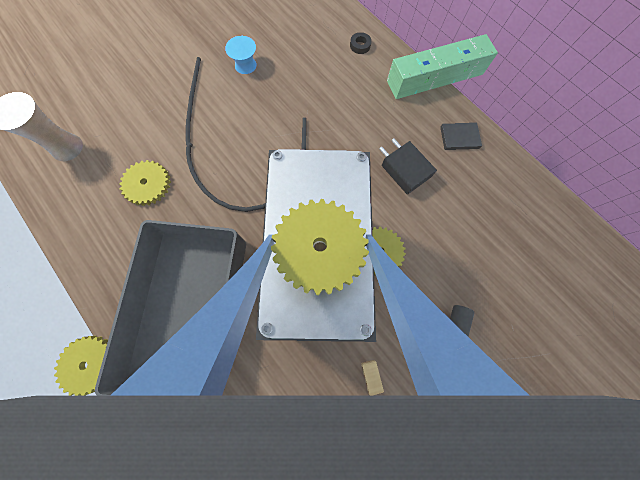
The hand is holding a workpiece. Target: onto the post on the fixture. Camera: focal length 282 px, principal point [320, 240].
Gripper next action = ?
It's lined up and straight, so push it straight on.
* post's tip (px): [319, 248]
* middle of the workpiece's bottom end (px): [319, 247]
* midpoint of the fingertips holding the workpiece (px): [320, 238]
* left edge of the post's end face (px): [314, 248]
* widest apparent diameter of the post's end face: 11 px
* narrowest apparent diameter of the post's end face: 11 px
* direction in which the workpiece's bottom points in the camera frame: [-0.02, 0.25, 0.97]
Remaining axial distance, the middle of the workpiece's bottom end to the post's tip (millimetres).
Unclear from nearly end-on: roughly 0 to 16 mm. A look from the side would help.
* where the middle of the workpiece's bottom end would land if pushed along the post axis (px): [319, 248]
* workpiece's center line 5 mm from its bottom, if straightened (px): [319, 245]
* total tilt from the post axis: 0°
